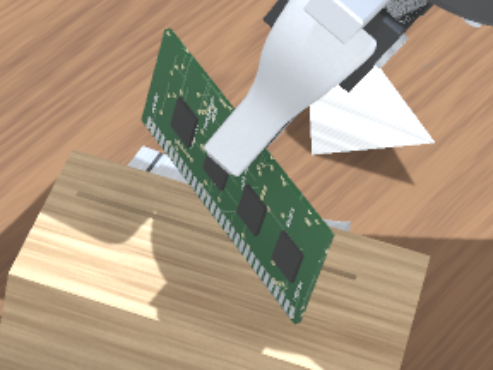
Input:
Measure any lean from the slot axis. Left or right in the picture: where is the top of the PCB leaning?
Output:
Right
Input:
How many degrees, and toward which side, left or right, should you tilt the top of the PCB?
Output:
2.7 degrees, left
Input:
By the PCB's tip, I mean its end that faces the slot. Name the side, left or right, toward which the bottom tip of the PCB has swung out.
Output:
left
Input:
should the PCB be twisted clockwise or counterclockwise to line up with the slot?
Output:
counterclockwise
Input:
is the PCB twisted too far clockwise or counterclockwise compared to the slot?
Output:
clockwise
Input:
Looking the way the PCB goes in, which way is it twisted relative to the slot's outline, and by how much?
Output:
Clockwise, 42.1°
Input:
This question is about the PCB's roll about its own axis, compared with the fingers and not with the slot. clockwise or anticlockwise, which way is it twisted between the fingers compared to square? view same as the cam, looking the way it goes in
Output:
clockwise
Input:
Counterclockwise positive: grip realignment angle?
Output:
+29.8°
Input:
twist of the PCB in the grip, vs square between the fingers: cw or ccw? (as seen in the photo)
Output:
cw
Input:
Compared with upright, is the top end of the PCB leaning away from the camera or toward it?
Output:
toward
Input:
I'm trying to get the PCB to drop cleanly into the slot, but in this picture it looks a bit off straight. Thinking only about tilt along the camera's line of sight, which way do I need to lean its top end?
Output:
Away from the camera
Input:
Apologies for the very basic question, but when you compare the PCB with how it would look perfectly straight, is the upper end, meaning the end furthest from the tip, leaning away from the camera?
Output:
No
